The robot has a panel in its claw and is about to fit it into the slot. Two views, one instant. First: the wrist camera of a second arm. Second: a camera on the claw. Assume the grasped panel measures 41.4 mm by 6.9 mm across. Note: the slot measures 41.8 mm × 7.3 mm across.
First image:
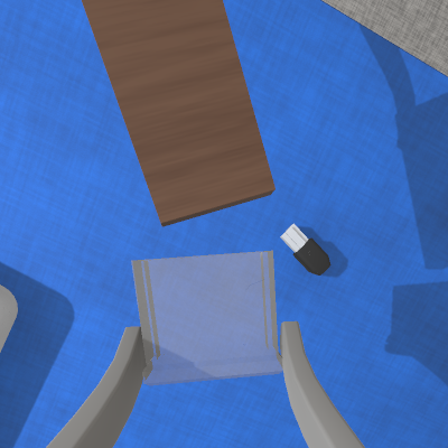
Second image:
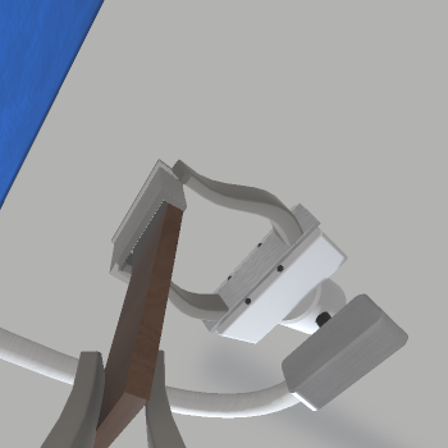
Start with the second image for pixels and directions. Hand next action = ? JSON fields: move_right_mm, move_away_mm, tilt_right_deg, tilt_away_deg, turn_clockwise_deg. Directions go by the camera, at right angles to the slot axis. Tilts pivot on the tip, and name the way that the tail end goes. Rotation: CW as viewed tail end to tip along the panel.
{"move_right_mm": -4.2, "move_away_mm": 5.3, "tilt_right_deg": 9, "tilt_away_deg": -11, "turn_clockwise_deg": 8}
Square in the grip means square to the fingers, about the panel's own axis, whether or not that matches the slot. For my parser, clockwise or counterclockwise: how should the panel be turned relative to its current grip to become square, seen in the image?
counterclockwise
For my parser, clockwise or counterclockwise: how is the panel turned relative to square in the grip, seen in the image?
clockwise
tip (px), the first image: [218, 208]
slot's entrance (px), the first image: [204, 255]
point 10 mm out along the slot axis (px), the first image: [201, 227]
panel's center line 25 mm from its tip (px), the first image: [194, 133]
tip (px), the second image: [155, 245]
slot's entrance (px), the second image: [146, 242]
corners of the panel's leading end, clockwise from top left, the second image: [168, 202], [183, 210], [144, 281], [131, 275]
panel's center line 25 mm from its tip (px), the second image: [146, 282]
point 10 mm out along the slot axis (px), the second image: [145, 251]
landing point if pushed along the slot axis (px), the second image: [154, 231]
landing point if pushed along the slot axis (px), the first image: [222, 254]
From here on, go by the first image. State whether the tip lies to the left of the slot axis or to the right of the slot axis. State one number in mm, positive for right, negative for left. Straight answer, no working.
7
